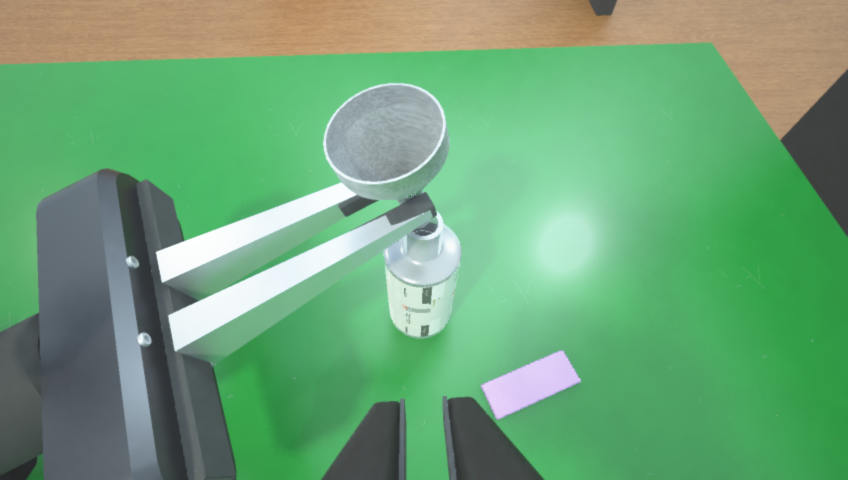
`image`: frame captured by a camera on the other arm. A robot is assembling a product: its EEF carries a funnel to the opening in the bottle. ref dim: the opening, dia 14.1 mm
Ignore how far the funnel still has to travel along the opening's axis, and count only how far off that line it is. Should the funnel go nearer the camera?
Yes
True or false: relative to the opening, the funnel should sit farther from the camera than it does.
False
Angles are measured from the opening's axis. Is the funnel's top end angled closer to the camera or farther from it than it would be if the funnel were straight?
It's angled closer to the camera.
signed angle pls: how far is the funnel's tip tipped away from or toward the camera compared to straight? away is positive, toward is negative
+7°
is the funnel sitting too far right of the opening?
no
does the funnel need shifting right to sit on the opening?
yes
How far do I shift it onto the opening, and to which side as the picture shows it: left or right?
1.8 mm to the right
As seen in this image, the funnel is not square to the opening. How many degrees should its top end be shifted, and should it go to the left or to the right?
12 degrees, to the right
